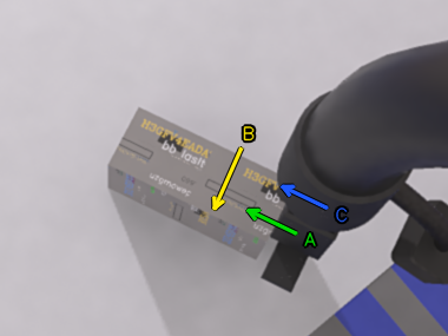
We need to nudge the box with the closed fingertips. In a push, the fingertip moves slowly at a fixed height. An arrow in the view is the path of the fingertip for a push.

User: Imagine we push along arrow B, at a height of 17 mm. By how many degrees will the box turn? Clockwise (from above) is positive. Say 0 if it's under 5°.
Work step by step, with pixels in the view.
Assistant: The push goes from (241, 148) to (214, 208).
In the view, it goes mostly down.
The center of mass is at (198, 184). Projected to the push's height, it's at (197, 189).
The push's line passes right of the center of mass.
Pushing down, right of the center of mass, turns it clockwise.
Answer: 33
